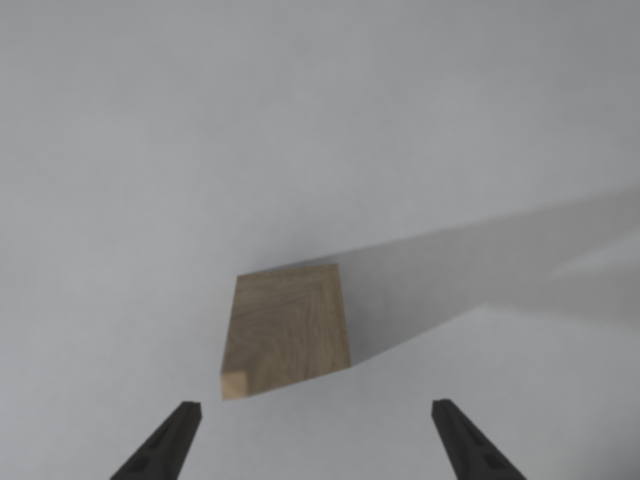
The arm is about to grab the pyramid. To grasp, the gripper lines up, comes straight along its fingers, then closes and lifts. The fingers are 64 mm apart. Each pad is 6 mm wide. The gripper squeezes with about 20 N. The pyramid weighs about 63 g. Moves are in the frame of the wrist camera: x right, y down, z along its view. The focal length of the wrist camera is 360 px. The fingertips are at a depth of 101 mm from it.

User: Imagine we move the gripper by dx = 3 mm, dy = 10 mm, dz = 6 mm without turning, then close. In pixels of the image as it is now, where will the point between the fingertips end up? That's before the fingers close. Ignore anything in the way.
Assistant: [326, 432]

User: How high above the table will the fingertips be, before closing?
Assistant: 59 mm

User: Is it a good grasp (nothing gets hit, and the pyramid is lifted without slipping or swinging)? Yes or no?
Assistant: No
